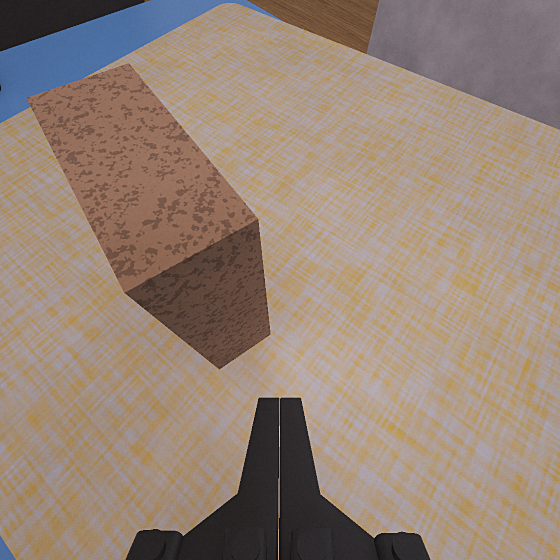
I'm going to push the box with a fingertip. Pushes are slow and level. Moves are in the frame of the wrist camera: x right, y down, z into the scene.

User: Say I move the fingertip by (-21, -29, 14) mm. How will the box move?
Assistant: It slides along with almost no turn.

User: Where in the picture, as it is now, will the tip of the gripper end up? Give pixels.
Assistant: (219, 314)

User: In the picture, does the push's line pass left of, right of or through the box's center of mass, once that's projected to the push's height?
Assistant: Through it

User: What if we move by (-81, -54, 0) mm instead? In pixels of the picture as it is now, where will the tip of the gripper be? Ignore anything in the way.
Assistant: (7, 235)

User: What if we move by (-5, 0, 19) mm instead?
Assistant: (265, 392)
